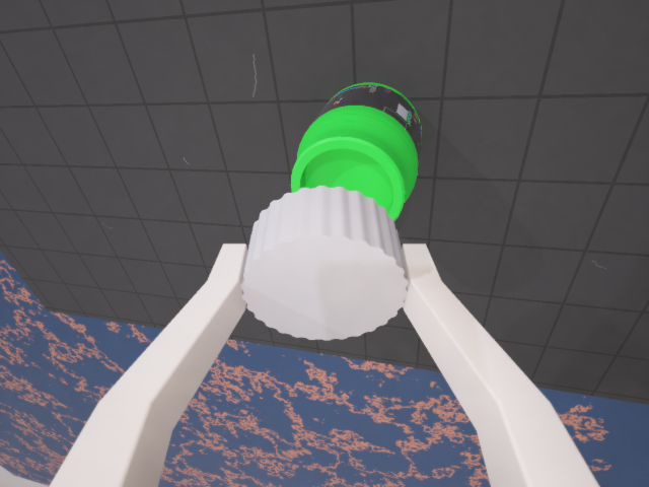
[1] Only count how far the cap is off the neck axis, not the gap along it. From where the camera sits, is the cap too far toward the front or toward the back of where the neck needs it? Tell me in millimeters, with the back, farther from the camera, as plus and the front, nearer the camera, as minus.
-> +7 mm
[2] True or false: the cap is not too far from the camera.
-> False
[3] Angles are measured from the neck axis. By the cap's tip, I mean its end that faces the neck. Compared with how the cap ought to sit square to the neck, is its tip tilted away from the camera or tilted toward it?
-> Toward it
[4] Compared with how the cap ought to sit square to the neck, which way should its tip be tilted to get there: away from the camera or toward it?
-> Away from the camera
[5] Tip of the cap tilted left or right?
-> Left
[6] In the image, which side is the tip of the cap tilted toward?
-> Left
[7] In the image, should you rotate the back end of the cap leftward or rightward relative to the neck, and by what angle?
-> Leftward, 15°
